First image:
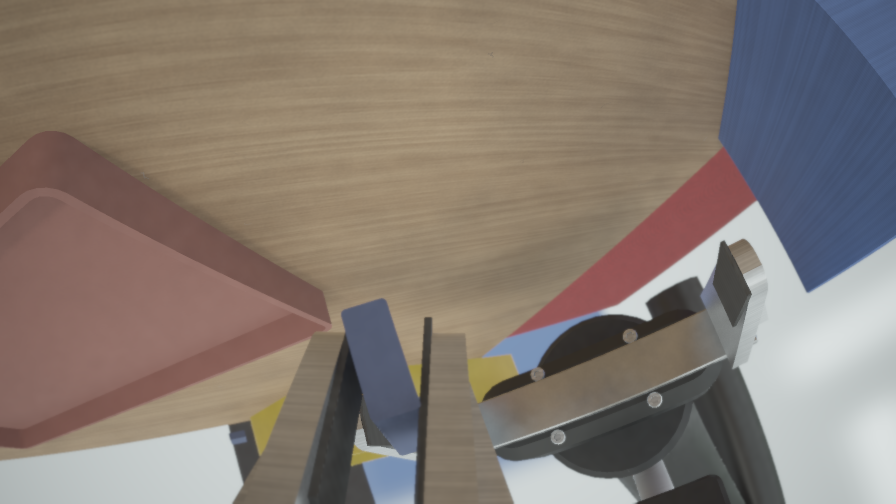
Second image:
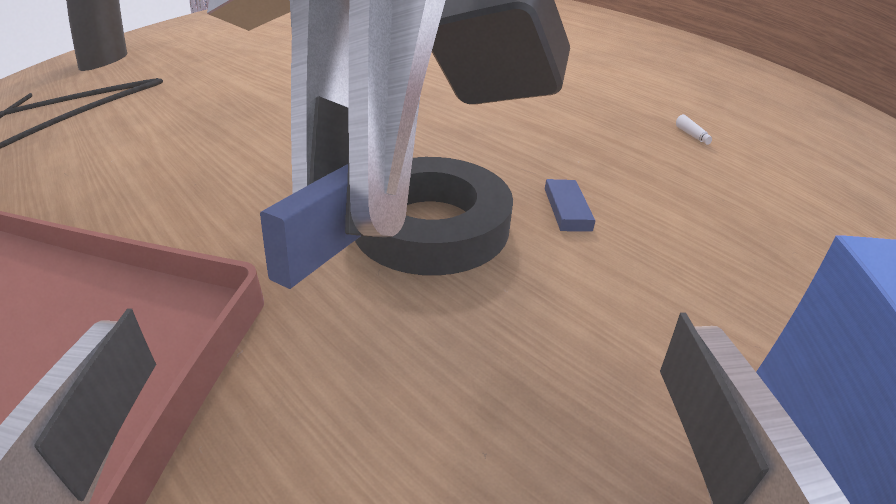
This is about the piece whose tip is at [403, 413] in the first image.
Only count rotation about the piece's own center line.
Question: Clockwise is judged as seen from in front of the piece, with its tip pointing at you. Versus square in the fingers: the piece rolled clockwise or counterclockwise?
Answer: clockwise
